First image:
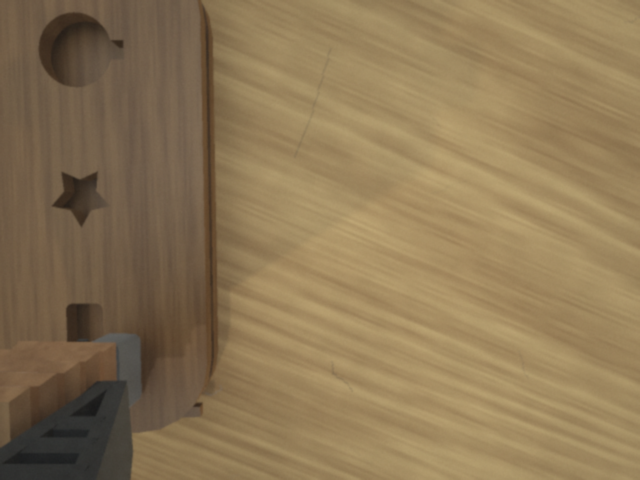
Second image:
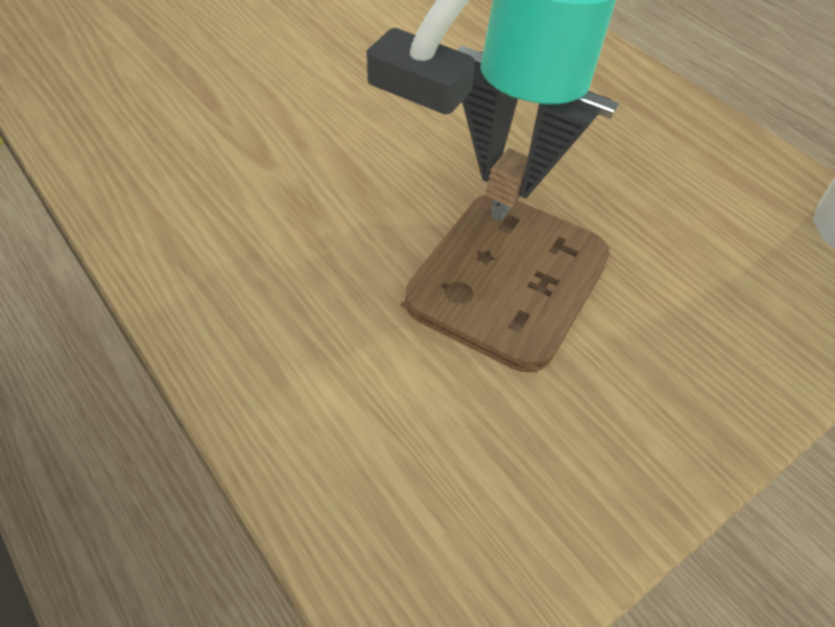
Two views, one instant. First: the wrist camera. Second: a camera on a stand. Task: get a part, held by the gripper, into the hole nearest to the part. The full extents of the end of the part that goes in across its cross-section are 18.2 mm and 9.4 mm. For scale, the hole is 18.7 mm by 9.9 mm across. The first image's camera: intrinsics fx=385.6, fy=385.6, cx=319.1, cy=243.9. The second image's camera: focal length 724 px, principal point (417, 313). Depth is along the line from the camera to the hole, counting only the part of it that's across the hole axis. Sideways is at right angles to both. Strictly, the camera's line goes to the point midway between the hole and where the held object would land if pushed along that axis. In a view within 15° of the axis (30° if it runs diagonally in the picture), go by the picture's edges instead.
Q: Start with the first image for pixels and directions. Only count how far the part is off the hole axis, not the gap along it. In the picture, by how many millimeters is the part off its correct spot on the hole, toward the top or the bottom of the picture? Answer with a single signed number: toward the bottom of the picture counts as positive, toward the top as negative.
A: +12 mm
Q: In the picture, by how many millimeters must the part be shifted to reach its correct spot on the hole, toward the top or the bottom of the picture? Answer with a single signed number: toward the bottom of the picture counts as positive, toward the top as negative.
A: -12 mm
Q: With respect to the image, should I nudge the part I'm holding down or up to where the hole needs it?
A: up
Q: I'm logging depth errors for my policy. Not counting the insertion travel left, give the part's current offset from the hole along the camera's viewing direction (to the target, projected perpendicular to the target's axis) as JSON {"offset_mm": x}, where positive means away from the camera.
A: {"offset_mm": -5}
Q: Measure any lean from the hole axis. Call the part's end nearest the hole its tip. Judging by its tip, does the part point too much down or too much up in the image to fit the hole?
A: down
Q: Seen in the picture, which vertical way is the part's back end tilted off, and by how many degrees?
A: Up, 2°
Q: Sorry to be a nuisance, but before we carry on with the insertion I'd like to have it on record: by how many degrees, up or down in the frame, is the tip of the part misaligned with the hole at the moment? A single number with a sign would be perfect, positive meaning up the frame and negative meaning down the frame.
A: -2°
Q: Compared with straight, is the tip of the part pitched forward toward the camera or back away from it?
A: The tip is pitched forward toward the camera.
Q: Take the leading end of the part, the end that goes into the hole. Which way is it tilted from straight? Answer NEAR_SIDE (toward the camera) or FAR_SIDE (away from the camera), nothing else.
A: NEAR_SIDE
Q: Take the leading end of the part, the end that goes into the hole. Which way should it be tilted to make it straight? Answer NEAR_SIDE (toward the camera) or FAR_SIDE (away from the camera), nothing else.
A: FAR_SIDE
